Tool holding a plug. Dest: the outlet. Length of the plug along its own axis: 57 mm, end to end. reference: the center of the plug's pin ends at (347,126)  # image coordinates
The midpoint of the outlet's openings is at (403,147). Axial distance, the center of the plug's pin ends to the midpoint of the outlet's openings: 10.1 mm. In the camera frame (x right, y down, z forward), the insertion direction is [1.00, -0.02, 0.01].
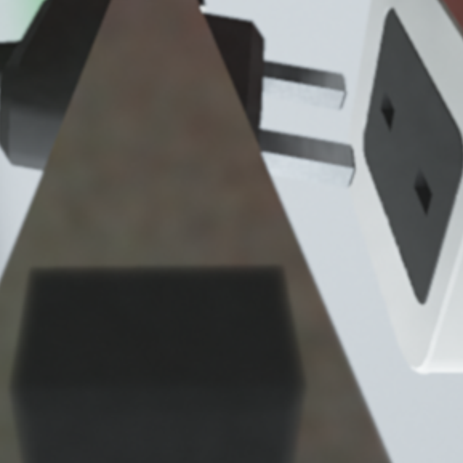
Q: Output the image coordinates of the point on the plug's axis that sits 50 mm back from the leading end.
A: (61,75)

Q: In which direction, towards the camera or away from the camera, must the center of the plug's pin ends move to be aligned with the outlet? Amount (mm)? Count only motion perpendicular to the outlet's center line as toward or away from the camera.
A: Away, 1.8 mm

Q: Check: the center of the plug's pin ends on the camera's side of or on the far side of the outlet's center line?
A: Camera's side

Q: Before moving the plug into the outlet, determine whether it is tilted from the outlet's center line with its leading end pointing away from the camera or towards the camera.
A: Towards

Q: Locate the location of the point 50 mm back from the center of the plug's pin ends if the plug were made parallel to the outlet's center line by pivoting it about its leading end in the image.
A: (54,132)

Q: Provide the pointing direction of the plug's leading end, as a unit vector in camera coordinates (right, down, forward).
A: [0.98, 0.18, -0.04]

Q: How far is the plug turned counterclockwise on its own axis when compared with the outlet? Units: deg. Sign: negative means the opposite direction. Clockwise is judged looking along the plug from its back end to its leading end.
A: 1.5

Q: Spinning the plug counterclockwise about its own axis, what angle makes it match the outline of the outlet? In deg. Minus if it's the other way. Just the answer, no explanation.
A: -1.5

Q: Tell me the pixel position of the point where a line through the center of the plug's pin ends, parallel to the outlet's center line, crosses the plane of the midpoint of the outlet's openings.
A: (406,125)

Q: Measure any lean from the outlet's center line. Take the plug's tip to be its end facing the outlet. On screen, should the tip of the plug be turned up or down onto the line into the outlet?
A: up

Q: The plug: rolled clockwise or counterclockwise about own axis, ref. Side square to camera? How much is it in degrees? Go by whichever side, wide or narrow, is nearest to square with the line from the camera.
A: Clockwise, 33.6°
